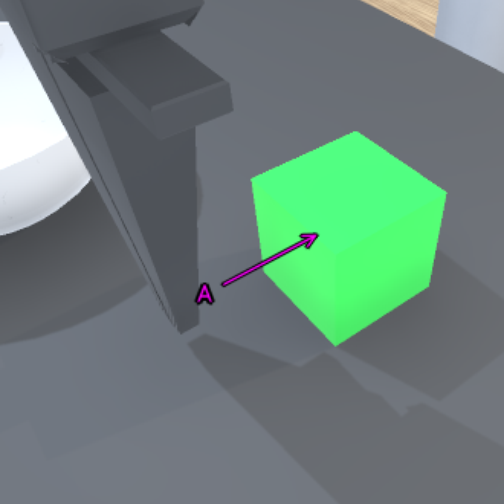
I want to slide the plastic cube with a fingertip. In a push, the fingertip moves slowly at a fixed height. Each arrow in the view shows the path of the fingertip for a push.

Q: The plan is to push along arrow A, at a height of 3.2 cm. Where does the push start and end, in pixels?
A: From (223, 284) to (315, 235)

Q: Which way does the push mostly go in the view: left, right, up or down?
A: right

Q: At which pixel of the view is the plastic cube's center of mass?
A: (346, 236)

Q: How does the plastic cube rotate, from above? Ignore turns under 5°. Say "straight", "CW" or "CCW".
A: straight
